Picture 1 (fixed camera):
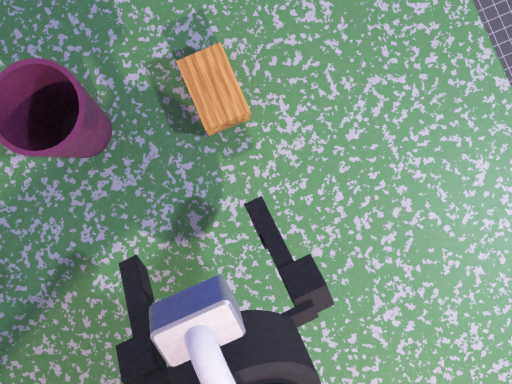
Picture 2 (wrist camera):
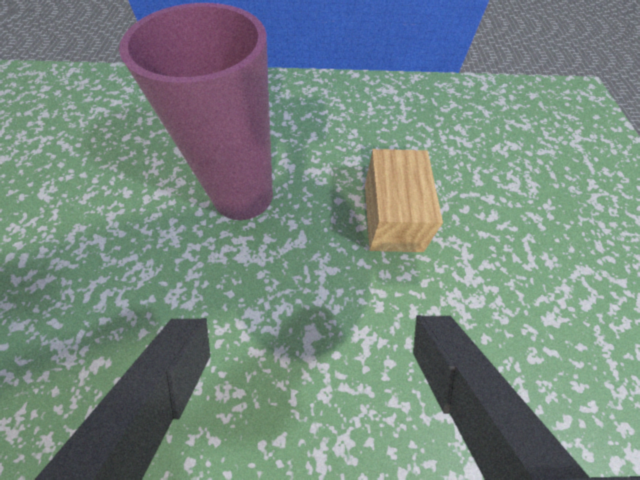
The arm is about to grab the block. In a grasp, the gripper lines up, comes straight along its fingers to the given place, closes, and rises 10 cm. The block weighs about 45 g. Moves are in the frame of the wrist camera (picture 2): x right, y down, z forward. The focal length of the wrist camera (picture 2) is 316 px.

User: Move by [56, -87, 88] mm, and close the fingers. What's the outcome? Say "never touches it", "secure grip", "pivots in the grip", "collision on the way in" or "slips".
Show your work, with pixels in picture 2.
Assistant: Open fingertips: [336, 170] and [457, 170]
Their height above the table: 25 mm
Way in: clear.
The fingers overlap it by 25 mm from their tips.
Width at the pads: 36 mm
Once gripped, the pads press on it head-on.
Weight: about 45 g
Center of mass: [398, 201]
The pads can hold that.
Answer: secure grip
